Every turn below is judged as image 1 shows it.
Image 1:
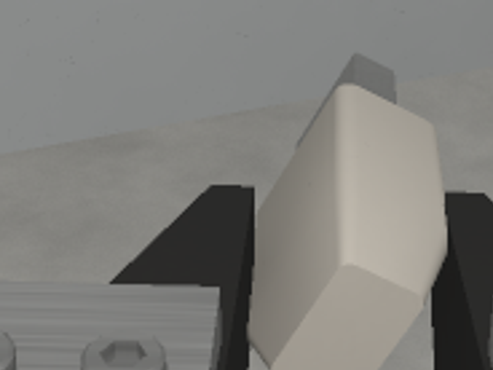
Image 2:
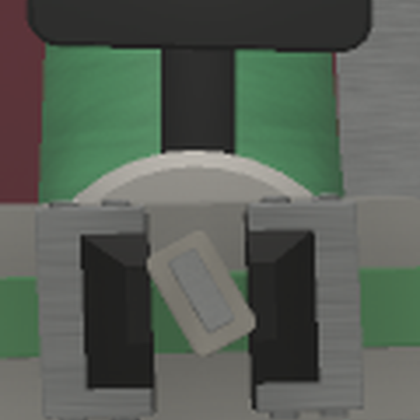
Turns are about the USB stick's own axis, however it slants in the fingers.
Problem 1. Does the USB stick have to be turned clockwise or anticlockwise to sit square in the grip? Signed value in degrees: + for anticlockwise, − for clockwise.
27
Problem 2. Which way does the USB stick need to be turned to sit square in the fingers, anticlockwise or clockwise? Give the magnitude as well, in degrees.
Anticlockwise, 27°
